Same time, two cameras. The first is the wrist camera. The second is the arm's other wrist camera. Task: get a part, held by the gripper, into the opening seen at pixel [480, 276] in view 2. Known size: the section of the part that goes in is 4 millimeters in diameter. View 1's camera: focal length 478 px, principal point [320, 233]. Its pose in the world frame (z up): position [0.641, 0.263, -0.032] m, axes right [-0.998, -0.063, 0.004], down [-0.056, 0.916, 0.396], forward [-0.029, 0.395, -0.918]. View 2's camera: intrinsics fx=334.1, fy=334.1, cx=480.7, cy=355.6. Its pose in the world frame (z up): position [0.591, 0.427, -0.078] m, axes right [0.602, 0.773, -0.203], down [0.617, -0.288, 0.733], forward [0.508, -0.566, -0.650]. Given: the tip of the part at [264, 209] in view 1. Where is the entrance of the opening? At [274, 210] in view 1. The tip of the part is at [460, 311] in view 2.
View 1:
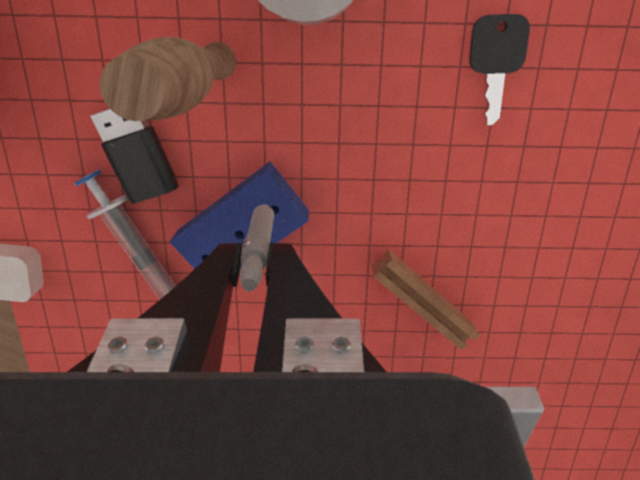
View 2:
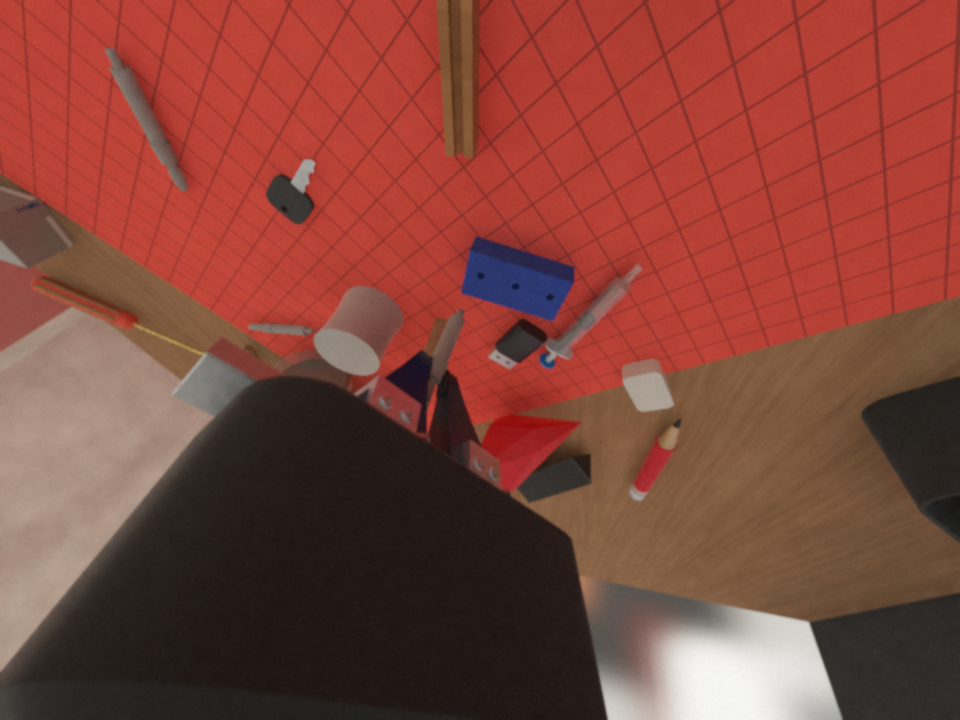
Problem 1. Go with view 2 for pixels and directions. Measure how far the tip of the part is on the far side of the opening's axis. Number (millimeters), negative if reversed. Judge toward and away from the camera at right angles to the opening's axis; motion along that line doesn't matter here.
+8
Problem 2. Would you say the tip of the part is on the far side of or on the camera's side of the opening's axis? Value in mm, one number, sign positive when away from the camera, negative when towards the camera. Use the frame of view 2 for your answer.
+8
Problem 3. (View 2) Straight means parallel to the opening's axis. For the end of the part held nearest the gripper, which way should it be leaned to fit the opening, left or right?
right
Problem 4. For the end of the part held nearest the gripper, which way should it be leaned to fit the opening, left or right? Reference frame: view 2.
right
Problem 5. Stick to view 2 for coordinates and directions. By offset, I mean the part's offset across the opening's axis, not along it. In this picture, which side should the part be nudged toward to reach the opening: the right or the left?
It should be nudged toward the right.
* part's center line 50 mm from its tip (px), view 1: [252, 267]
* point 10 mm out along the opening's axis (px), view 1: [272, 218]
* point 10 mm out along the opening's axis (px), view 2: [476, 287]
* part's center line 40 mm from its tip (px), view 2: [435, 369]
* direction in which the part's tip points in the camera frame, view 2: [0.24, -0.72, 0.66]
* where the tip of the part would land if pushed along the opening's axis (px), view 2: [470, 285]
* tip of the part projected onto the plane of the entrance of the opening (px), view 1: [270, 190]
